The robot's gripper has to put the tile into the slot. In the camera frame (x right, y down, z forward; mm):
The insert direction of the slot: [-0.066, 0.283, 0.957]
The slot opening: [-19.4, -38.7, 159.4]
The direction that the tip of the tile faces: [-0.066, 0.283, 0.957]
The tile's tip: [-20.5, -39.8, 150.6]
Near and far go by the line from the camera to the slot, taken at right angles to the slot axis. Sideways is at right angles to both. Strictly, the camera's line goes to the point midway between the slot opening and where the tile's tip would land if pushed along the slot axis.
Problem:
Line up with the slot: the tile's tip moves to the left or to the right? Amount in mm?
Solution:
1.8 mm right
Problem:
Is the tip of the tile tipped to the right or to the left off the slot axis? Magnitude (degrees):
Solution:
0°
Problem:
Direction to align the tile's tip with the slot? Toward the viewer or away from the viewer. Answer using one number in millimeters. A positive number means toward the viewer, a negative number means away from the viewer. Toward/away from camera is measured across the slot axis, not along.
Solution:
-1.2
